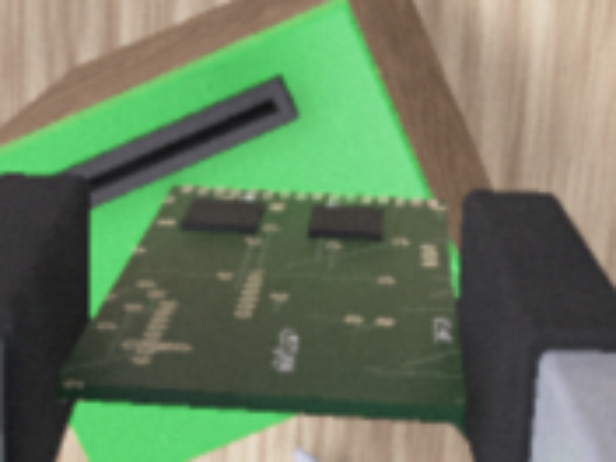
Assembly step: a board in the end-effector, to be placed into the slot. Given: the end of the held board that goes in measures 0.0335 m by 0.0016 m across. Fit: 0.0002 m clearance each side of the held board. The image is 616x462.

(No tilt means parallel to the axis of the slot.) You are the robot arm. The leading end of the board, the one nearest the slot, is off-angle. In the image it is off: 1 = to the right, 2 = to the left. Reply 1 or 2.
1
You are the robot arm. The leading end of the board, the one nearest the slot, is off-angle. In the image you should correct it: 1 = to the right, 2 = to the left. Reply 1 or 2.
2
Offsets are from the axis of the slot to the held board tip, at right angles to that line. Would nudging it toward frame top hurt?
Yes
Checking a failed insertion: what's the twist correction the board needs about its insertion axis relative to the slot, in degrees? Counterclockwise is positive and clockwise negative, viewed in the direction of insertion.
26°
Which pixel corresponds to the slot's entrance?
[171, 150]
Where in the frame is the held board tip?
[308, 197]
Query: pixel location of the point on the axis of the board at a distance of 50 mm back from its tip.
[276, 328]
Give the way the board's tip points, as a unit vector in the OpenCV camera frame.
[0.06, -0.25, 0.97]
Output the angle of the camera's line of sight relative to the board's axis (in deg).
14°
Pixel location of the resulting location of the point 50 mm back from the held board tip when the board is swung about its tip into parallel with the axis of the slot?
[313, 333]
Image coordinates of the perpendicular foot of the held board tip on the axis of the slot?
[146, 226]
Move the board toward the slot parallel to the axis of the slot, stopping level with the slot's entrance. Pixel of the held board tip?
[305, 126]
